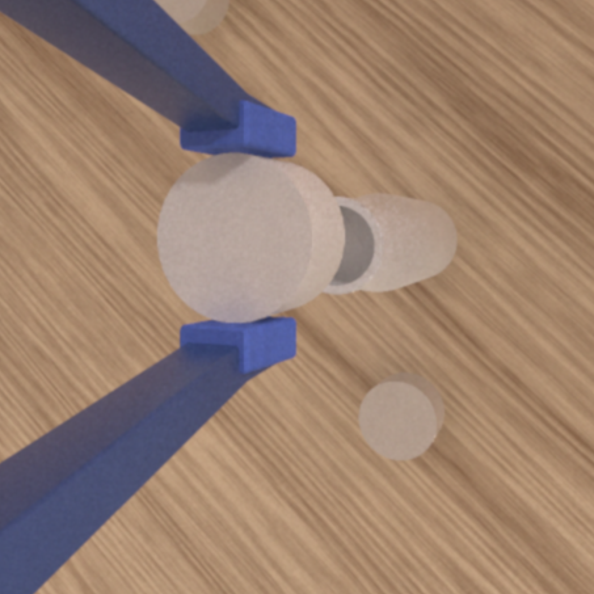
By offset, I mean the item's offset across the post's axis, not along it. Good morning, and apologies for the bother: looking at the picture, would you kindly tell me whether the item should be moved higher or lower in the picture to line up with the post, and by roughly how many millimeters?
Lower, by 2.7 mm
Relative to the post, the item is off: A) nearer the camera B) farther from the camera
A
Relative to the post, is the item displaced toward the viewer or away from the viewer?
Toward the viewer
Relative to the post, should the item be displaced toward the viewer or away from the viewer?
Away from the viewer
